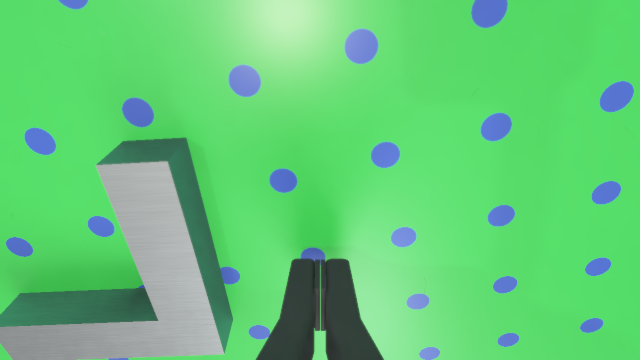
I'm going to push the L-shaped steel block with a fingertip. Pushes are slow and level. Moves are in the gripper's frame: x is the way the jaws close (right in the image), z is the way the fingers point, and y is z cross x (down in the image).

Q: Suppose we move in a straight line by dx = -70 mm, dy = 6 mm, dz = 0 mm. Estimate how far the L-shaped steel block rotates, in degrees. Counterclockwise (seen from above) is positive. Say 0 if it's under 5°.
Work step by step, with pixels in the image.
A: The push goes from [320, 279] to [135, 291].
In the image, it goes mostly left.
The center of mass is at [140, 288].
The push's line passes through the center of mass.
Pushing left, through the center of mass, slides it with almost no turn.
Answer: 0
